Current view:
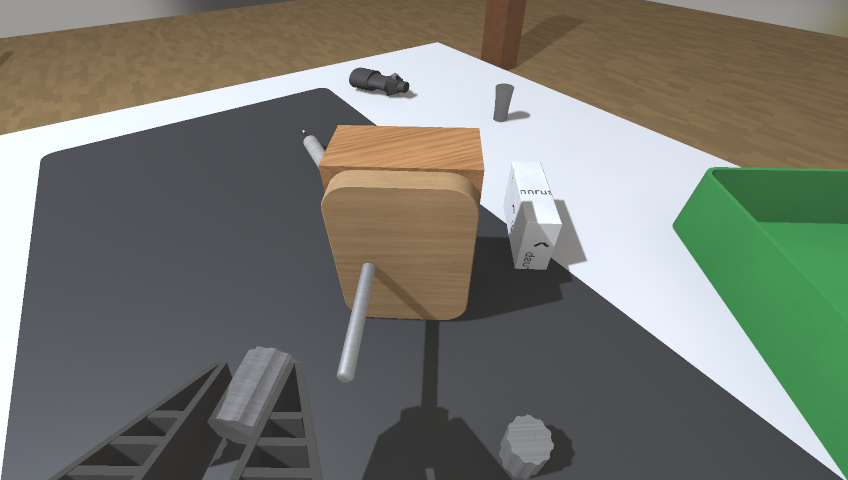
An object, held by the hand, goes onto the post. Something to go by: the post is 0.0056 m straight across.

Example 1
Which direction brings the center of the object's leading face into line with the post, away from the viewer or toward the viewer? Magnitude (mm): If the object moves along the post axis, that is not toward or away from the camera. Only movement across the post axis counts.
Away, 14.0 mm

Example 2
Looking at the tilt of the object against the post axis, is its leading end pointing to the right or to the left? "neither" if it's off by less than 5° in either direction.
Right

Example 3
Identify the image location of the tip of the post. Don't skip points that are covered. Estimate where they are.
[344, 380]

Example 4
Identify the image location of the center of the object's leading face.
[275, 362]

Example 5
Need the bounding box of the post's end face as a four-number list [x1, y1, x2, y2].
[339, 378, 349, 382]

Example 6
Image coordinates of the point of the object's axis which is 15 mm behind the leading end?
[248, 417]

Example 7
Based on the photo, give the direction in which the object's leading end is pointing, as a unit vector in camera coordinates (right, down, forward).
[0.14, -0.65, 0.75]

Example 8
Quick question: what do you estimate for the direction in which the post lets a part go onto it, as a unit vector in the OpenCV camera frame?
[0.05, -0.69, 0.72]

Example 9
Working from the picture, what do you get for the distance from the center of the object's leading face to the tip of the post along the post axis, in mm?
5.0 mm

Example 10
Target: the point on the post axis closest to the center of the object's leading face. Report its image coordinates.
[341, 395]

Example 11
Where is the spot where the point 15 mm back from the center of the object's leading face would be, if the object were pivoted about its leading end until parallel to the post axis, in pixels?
[254, 418]

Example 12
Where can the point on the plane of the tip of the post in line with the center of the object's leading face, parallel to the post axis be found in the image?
[281, 346]
